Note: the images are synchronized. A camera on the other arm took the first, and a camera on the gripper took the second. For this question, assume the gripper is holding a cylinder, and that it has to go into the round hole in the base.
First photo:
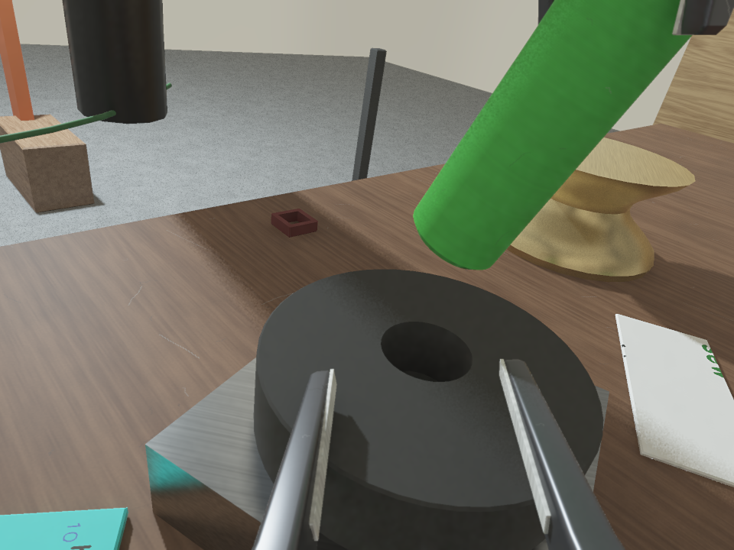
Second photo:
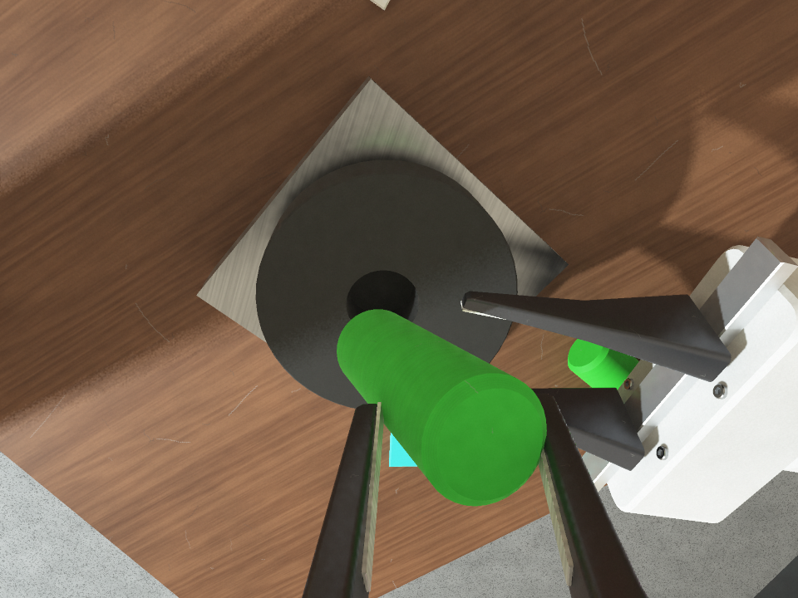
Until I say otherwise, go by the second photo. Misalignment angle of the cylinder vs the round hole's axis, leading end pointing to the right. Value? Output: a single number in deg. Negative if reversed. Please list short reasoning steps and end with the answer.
Leading end at (374,347)
50 mm back along its center line: (438,400)
If it were straight, that would be at (383,465)
The difference has a component of 60.6 px to the right
At about 4.86 px/mm, that's 60.6 / 4.86 = 12.5 mm
Its tail end leans asin(12.5 / 50) = 14° that way, so its leading end points to the left
Answer: -14

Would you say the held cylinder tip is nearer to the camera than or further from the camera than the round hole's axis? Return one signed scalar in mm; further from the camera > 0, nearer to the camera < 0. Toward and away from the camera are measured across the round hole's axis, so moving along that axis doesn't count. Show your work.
The second photo: leading end at (374,347), round hole at (382,304)
The first photo: leading end at (450,241), round hole at (426,349)
Let g be the gap along the axis, d the offset away from the second photo's camera, and s the offset to the right in the second photo
s ≈ -3.9 mm
In the second photo it looks 12.1 mm out along the axis: 0.42 g + 0.91 d + 0.02 s = 12.1
In the first photo it looks 27.0 mm out along the axis: 0.8 g - 0.32 d - 0.51 s = 27.0
Solving: g = 30.9 mm, d = -0.9 mm
Answer: -0.9

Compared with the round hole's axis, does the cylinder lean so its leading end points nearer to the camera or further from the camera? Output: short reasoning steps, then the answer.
Leading end at (374,347)
50 mm back along its center line: (438,400)
If it were straight, that would be at (383,465)
The difference has a component of 48.7 px nearer to the camera
At about 3.93 px/mm, that's 48.7 / 3.93 = 12.4 mm
Its tail end leans asin(12.4 / 50) = 14° that way, so its leading end points further from the camera
Answer: Further
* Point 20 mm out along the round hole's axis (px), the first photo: (443,287)
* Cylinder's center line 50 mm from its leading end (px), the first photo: (596,49)
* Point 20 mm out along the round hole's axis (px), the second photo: (386,331)
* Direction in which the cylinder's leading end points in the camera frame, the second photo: [-0.30, -0.13, 0.94]
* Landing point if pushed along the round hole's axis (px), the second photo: (371,303)
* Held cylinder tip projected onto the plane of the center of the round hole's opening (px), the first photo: (424,340)

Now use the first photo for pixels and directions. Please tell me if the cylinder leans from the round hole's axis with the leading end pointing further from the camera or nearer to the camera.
Further

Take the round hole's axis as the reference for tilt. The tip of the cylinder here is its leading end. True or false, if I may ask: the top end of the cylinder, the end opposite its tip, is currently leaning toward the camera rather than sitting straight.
True
